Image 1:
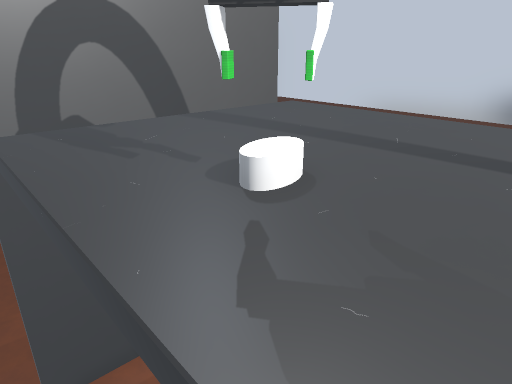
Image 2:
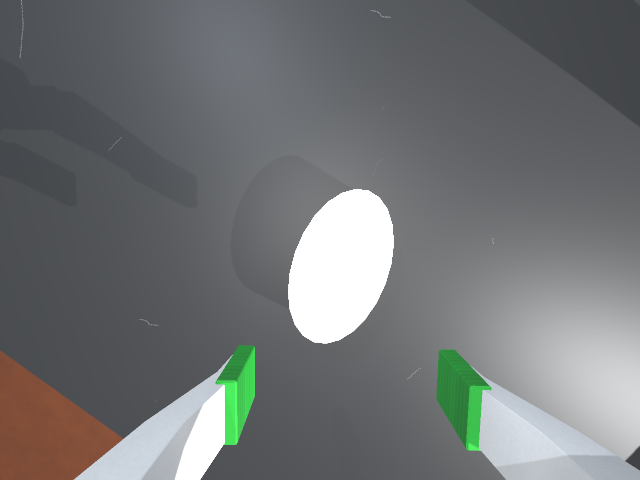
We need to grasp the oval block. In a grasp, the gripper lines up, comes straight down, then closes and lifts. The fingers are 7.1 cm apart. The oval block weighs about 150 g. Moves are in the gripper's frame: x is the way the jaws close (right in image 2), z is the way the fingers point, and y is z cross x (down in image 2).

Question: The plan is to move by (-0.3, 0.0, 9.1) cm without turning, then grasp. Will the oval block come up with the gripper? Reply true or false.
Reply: true

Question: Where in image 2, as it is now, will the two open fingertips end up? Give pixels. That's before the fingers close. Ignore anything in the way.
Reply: (280, 302) and (383, 304)

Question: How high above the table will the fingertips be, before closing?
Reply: 1.5 cm
